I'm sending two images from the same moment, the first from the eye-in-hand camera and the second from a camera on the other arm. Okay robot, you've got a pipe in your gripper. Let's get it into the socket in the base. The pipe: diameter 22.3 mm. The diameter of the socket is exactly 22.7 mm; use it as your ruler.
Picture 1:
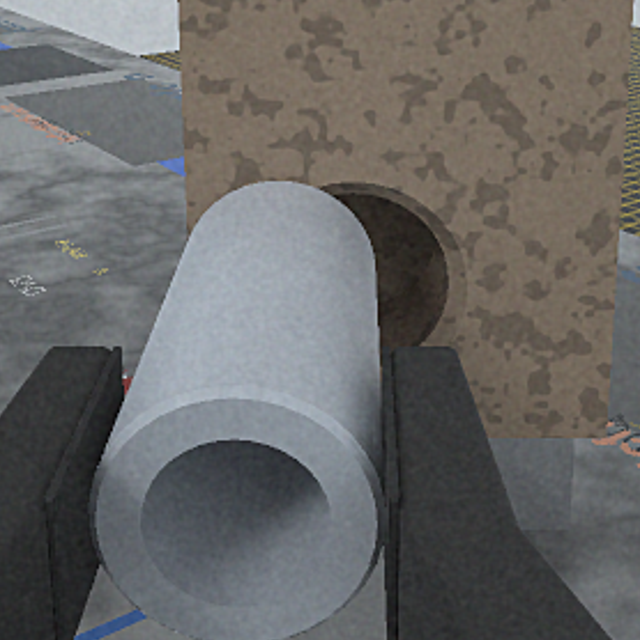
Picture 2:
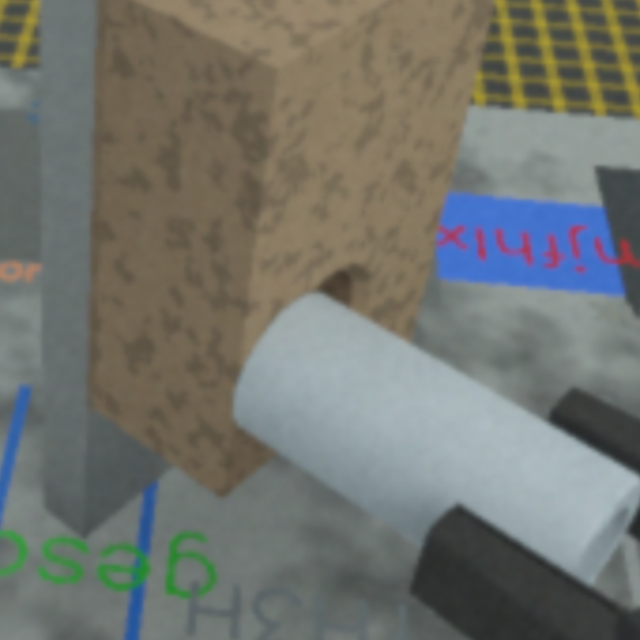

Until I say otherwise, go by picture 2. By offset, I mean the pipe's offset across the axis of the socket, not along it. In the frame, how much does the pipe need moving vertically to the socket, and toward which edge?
5 mm, toward the top edge
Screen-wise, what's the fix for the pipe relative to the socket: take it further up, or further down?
Take it further up on the screen.
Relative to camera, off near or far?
Near
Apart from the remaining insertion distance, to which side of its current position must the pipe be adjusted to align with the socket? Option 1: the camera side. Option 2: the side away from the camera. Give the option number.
2
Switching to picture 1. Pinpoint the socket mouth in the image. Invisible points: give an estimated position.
(353, 290)
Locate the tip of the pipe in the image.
(279, 272)
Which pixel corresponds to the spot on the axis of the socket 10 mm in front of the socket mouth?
(352, 327)
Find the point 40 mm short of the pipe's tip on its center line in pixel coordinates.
(247, 458)
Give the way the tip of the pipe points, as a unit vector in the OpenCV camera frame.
[0.00, -0.26, 0.97]
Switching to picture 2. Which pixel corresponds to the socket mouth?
(316, 344)
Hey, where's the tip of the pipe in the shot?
(283, 361)
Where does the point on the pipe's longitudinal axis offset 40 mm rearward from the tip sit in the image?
(530, 515)
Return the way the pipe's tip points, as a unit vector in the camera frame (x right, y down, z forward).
[-0.71, -0.48, 0.51]
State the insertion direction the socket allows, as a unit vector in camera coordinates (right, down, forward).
[-0.71, -0.48, 0.51]
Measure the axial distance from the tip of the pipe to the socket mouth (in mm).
0 mm
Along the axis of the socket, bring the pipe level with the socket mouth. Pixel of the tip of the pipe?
(282, 361)
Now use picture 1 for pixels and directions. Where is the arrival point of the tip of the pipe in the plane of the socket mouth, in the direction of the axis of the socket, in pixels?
(279, 271)
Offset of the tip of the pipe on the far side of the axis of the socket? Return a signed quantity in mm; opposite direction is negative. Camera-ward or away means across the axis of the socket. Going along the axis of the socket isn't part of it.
-2
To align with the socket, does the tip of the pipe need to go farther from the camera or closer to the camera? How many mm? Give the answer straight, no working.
Farther, 2 mm
